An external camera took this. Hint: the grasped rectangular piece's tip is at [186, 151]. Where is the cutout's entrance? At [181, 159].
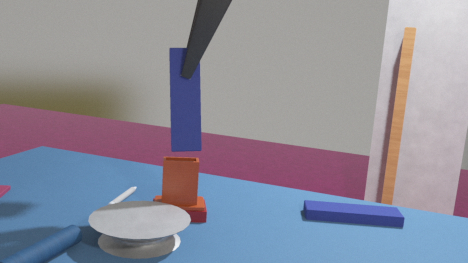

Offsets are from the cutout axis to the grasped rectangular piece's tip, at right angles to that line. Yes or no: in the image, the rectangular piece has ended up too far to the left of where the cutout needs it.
No
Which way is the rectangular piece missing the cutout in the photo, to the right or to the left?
It's missing it to the right.
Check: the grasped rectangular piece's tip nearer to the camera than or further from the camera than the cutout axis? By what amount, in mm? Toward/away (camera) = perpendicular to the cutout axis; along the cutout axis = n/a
Unclear from this view: somewhere between 14.0 mm nearer and 7.0 mm further. A closer look or another angle would help.
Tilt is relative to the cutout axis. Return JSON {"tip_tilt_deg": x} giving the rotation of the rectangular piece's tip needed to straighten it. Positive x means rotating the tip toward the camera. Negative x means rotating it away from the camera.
{"tip_tilt_deg": -11}
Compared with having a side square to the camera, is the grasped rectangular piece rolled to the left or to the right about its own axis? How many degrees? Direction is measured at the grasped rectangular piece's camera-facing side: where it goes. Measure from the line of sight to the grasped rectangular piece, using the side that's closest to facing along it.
Right, 2°
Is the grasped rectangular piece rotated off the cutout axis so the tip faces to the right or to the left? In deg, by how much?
Right, 4°
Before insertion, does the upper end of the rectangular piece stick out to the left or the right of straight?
left
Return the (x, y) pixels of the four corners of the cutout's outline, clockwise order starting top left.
[165, 157], [195, 158], [196, 161], [165, 160]
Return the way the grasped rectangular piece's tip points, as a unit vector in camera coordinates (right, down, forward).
[0.02, 1.00, 0.02]
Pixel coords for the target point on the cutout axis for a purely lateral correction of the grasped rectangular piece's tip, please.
[181, 151]
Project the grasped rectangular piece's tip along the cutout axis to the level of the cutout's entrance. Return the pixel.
[185, 159]
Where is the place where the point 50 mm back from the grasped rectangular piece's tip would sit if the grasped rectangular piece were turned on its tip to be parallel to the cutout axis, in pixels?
[188, 113]
